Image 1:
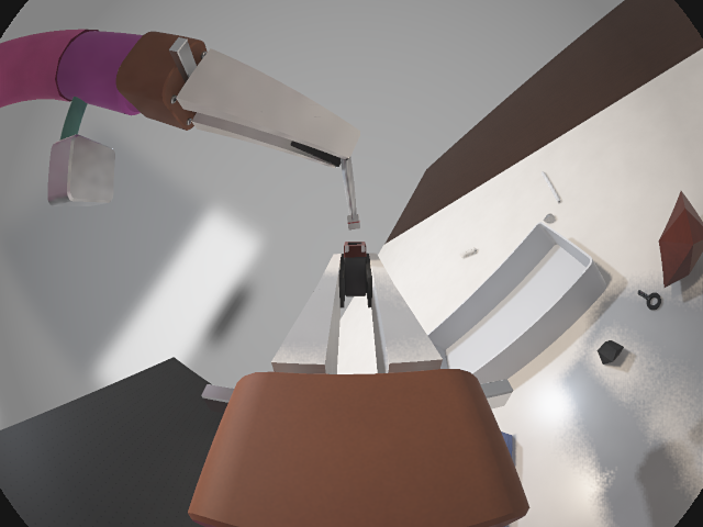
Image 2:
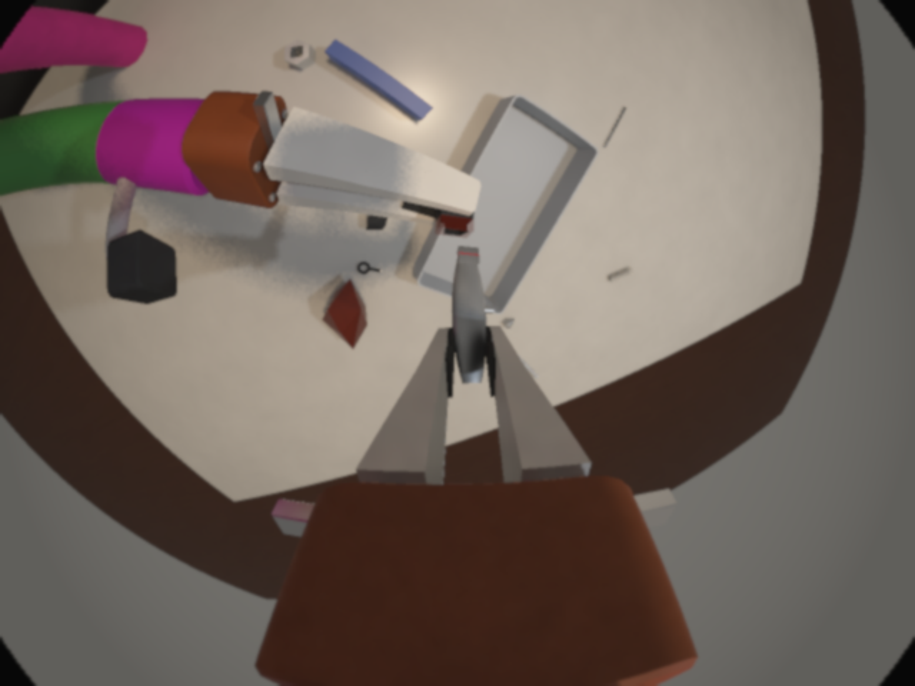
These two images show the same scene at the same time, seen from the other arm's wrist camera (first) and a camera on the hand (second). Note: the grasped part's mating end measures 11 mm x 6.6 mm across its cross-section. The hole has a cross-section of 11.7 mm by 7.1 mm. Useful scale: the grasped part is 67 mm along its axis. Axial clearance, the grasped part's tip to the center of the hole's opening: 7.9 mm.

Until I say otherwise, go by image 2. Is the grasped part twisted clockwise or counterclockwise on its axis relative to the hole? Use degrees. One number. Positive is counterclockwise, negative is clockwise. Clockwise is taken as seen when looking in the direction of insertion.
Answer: -3
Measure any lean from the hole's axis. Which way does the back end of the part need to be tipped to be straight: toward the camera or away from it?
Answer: The back end needs to be tipped away from the camera.
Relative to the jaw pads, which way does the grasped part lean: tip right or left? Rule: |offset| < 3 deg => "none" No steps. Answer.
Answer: none
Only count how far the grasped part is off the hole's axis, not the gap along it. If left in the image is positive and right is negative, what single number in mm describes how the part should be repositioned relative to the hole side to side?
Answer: +6.2 mm
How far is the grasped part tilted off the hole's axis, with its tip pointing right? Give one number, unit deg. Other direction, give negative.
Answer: -4
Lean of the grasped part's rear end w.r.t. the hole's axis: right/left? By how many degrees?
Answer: Right, 4 deg
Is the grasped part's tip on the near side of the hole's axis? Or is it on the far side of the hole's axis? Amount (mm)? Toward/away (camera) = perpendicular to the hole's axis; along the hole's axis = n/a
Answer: Far side, 2.0 mm
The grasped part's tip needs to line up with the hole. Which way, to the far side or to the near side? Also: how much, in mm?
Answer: Near side, 2.0 mm
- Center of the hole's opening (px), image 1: (354, 243)
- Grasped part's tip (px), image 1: (354, 228)
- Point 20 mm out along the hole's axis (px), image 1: (354, 208)
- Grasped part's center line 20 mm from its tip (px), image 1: (350, 196)
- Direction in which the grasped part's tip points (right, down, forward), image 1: [0.13, 0.98, 0.18]
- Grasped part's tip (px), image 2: (466, 248)
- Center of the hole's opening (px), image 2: (454, 232)
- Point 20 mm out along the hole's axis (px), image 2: (453, 270)
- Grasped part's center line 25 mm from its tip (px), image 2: (468, 296)
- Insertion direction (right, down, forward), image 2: [0.03, -1.00, 0.03]
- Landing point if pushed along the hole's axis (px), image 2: (466, 234)
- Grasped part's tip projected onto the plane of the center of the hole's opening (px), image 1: (355, 241)
